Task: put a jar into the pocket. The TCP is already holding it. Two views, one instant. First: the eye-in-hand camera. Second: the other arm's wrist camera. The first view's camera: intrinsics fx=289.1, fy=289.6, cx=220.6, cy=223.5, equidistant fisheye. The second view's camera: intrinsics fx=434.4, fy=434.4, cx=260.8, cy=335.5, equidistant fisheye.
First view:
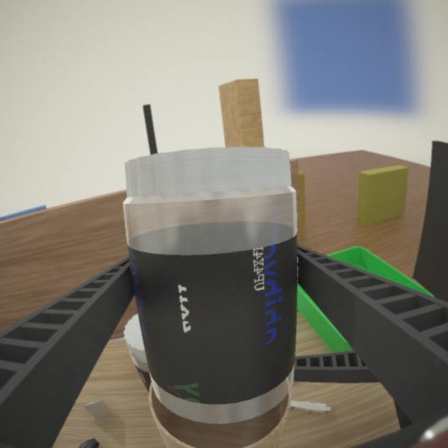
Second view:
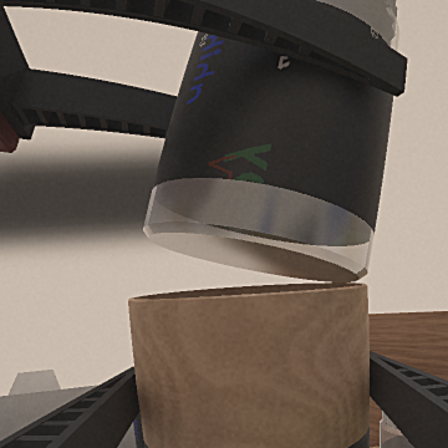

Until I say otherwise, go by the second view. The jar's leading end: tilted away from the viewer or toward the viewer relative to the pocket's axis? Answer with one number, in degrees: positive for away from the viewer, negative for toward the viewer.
-5

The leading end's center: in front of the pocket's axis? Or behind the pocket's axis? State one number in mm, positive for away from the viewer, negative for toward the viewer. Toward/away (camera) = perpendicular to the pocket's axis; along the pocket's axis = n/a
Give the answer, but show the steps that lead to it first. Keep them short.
The second view: leading end at x=253, y=259, pocket at x=247, y=289
The first view: leading end at x=223, y=376, pocket at x=219, y=389
Let g be the gap along the axis, d the offset away from the second view's camera, and s the offset to the right in the second view
s ≈ 2.2 mm
In the second view it looks 8.2 mm out along the axis: 1.0 g + 0.03 d = 8.2
In the first view it looks 1.8 mm across the axis (right is positive): -0.97 d + 0.23 s = 1.8
Solving: g = 8.2 mm, d = -1.3 mm
=> -1.3

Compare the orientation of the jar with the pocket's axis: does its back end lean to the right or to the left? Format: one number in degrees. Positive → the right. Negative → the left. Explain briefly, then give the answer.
Leading end at x=253, y=259
50 mm back along its center line: x=285, y=104
If it were straight, that would be at x=243, y=94
The difference has a component of 42.1 px to the right
At about 3.34 px/mm, that's 42.1 / 3.34 = 12.6 mm
Its back end leans asin(12.6 / 50) = 15° that way, so its leading end points to the left
=> 15
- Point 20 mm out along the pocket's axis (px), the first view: x=218, y=364
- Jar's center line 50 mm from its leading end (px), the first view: x=215, y=275
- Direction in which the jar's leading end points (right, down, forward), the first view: [0.06, 0.99, 0.14]
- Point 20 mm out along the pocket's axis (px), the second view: x=243, y=219
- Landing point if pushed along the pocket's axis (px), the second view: x=255, y=288
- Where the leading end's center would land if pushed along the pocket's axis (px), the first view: x=223, y=386
